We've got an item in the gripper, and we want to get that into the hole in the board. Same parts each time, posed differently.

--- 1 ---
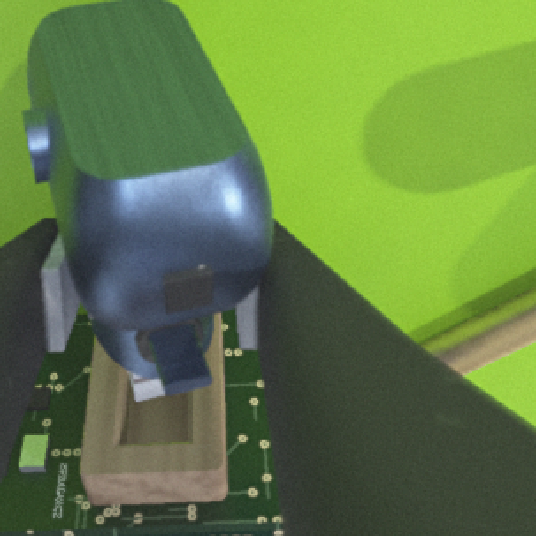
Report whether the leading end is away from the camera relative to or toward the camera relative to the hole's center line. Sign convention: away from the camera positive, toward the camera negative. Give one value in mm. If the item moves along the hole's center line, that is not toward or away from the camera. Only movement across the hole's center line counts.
-2
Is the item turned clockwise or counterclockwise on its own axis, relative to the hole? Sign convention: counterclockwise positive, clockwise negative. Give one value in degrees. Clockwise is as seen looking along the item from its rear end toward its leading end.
16
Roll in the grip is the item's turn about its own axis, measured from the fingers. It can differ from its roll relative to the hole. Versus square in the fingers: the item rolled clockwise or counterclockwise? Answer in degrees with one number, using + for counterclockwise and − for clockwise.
16
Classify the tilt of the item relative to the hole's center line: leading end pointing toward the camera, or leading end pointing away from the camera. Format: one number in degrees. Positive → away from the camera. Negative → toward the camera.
1
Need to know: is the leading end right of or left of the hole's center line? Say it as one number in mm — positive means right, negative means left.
1
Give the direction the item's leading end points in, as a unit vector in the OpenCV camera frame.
[0.01, 0.74, 0.67]

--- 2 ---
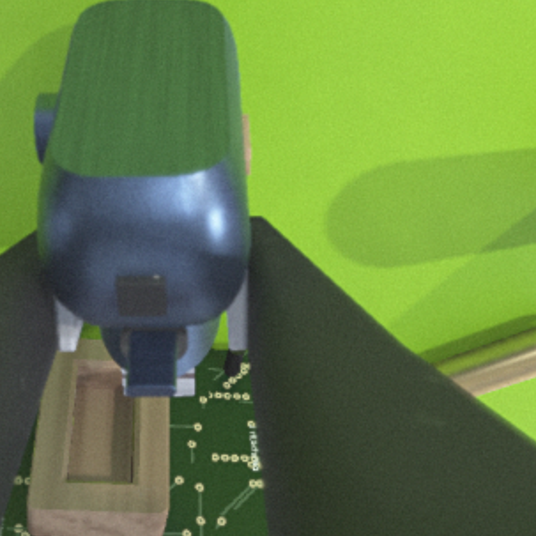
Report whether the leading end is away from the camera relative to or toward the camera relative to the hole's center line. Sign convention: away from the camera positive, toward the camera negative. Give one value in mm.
1
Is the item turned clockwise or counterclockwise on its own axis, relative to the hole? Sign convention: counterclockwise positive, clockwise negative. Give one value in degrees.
-2
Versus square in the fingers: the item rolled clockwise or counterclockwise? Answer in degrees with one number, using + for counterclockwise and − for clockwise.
0
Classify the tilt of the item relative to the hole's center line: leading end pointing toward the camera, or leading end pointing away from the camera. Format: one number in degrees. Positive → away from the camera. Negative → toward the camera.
0
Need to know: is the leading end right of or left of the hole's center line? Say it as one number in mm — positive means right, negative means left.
8
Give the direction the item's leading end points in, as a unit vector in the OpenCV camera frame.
[0.01, 0.74, 0.67]

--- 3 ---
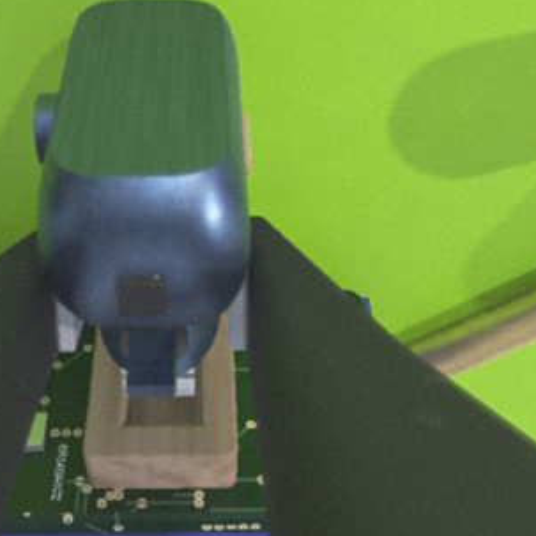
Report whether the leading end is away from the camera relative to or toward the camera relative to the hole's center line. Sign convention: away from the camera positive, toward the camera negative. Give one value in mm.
0
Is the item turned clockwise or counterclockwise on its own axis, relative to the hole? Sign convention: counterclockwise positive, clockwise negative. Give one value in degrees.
0
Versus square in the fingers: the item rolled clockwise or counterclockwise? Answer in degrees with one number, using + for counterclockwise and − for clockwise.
0
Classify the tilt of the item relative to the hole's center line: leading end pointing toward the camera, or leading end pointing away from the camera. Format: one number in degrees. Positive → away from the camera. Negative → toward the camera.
0
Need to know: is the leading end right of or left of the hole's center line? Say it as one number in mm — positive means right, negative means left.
0
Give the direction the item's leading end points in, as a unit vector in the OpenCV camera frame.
[0.01, 0.74, 0.67]

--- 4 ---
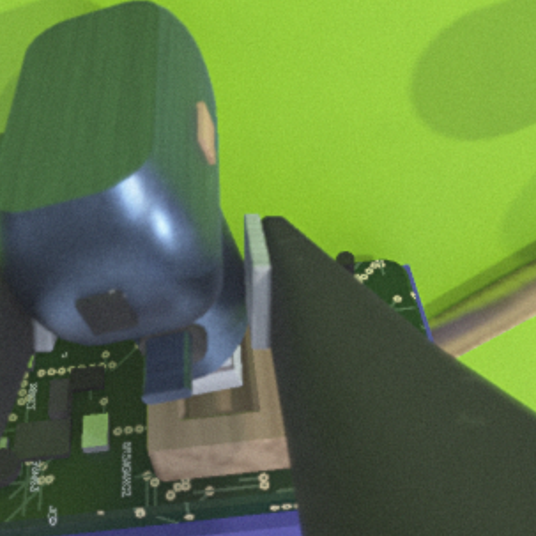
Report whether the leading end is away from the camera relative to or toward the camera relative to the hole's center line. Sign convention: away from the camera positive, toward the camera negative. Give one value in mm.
-2
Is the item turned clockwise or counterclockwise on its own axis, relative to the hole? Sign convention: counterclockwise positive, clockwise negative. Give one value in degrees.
-3
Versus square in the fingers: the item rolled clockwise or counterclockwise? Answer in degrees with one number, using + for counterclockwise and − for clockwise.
0
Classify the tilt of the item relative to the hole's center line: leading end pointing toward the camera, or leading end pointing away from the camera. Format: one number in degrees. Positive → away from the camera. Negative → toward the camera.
-2
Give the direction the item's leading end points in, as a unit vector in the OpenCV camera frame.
[0.31, 0.68, 0.66]

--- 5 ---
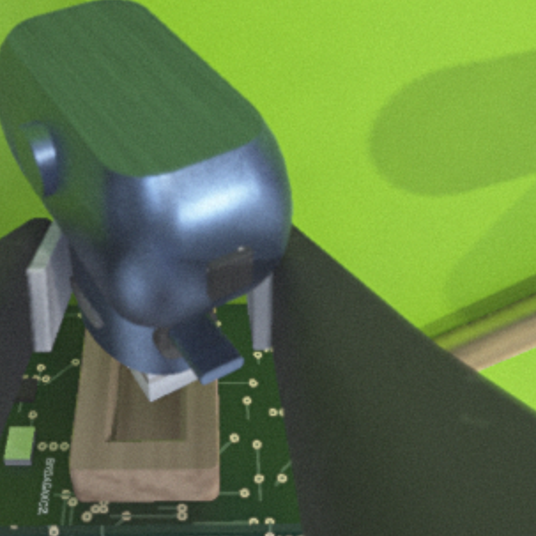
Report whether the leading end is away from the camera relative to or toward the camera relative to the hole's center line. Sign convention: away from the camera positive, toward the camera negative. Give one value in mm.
0
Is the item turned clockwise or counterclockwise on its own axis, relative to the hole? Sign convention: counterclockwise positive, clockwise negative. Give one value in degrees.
30
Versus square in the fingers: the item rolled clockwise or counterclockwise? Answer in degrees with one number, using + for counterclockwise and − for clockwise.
30
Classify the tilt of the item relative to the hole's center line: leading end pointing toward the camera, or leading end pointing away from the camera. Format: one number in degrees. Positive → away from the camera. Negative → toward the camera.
0
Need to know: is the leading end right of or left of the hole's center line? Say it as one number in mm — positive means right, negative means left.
0
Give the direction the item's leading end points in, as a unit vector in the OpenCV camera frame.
[0.01, 0.74, 0.67]
